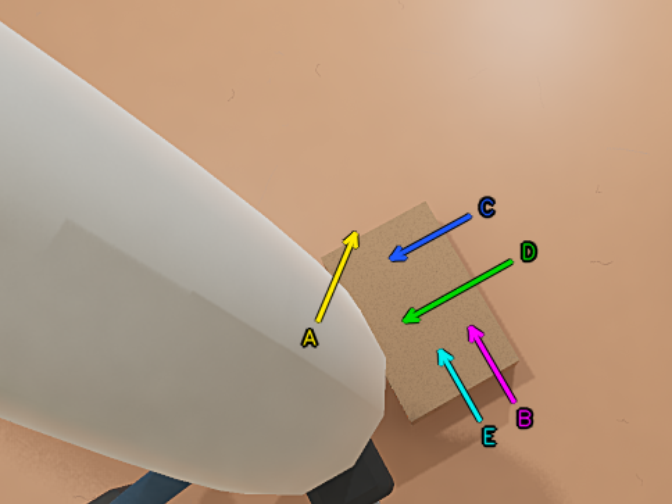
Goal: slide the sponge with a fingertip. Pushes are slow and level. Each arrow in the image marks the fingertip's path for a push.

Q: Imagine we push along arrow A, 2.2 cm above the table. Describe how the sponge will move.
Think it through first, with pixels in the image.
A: The push goes from [318, 320] to [354, 234].
In the image, it goes mostly up.
The center of mass is at [418, 312].
The push's line passes left of the center of mass.
Pushing up, left of the center of mass, turns it clockwise.
Answer: It slides, and turns clockwise by about 20° (seen from above).
